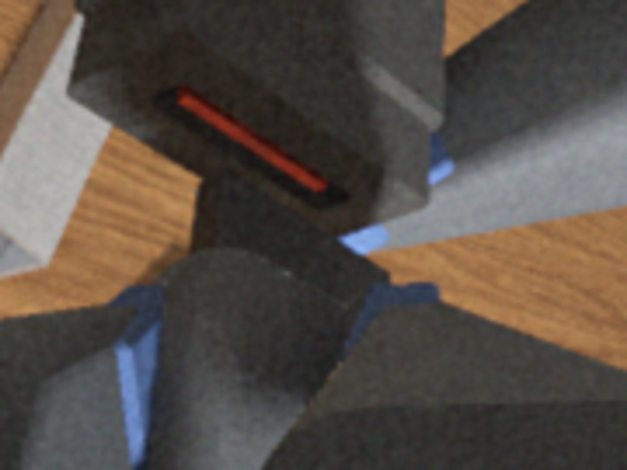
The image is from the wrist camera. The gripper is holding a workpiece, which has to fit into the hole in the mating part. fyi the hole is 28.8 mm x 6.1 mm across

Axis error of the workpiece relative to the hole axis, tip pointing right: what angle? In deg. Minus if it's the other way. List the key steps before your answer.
Tip at (299, 231)
20 mm back along its center line: (289, 398)
If it were straight, that would be at (287, 399)
The difference has a component of 1.7 px right
At about 9.61 px/mm, that's 1.7 / 9.61 = 0.2 mm
Its tail end leans asin(0.2 / 20) = 1° that way, so its tip points left
Answer: -1

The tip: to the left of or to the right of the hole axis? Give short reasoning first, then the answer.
Tip at (299, 231), hole at (255, 152)
Gap along the axis ≈ 7.8 mm
Pushed straight in, it lands at (304, 172)
Its miss has a component of 50.6 px right
Scale that way ≈ 8.75 px/mm
Offset = 50.6 / 8.75 = 5.8 mm
Answer: Right

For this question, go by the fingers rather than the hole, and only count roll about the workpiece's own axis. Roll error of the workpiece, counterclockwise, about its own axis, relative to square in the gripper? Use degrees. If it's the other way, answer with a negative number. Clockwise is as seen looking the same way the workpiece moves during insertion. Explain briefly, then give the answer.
Across its tip, its midline runs from (280, 238) to (318, 224)
Square in the fingers, that would run from (274, 232) to (323, 231)
So it's rolled about 31° counterclockwise
Answer: +31

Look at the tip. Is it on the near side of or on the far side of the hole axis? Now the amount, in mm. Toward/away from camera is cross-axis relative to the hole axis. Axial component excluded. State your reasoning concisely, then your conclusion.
Tip at (299, 231), hole at (255, 152)
Gap along the axis ≈ 7.8 mm
Pushed straight in, it lands at (304, 172)
Its miss has a component of 14.7 px to the far side
Scale that way ≈ 4.63 px/mm
Offset = 14.7 / 4.63 = 3.2 mm
Answer: Far side, 3.2 mm
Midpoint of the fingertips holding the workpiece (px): (283, 365)
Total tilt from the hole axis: 1°
